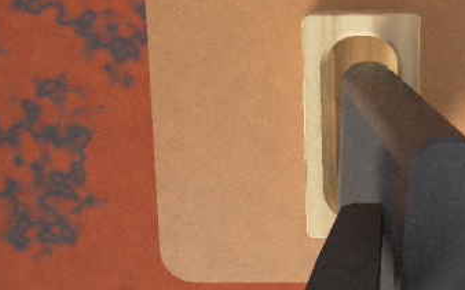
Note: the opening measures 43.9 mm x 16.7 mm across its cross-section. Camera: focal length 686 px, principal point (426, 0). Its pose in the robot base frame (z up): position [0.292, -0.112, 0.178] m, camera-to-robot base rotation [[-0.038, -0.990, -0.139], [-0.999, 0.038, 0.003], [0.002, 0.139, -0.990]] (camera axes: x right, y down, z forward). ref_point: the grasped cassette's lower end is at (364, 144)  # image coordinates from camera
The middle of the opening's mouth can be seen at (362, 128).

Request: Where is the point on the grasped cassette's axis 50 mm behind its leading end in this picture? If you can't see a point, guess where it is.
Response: (429, 245)

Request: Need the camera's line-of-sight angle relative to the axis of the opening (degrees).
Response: 19°

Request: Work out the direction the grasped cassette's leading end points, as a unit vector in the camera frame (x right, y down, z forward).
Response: [-0.29, -0.12, 0.95]

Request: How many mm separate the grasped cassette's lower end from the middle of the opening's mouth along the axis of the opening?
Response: 4.4 mm

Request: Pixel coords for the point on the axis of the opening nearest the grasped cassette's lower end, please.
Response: (360, 135)

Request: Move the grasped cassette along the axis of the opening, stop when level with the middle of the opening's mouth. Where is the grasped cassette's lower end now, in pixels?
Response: (365, 138)

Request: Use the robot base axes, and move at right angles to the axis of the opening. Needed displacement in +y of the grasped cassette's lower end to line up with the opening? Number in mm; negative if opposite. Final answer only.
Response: +0.8

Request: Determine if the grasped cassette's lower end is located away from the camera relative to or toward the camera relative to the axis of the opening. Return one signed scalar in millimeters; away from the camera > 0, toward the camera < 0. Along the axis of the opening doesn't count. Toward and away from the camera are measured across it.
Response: +2.0

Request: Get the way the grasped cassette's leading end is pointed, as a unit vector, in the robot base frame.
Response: [0.00, 0.29, -0.96]

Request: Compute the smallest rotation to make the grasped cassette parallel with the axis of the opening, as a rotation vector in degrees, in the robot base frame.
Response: [-17, 0, 0]

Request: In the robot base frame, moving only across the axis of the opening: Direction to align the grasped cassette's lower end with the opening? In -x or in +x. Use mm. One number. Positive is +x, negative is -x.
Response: +2.3

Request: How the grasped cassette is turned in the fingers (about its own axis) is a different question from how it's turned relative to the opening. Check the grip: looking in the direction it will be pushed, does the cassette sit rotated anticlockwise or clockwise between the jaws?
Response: It sits rotated clockwise between the jaws.

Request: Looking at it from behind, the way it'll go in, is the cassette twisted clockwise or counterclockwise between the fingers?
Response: clockwise

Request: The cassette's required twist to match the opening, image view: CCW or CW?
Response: CCW

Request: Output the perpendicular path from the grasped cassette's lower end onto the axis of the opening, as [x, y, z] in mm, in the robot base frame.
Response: [2.3, 0.8, 0.0]

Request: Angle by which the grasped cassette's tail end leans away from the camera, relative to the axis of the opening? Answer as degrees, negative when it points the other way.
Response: -5

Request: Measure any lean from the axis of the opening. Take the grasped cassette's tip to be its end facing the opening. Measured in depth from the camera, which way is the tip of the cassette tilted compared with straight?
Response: Away from the camera

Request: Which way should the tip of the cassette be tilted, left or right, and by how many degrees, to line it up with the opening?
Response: Right, 16 degrees

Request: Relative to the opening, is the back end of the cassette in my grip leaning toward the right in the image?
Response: Yes
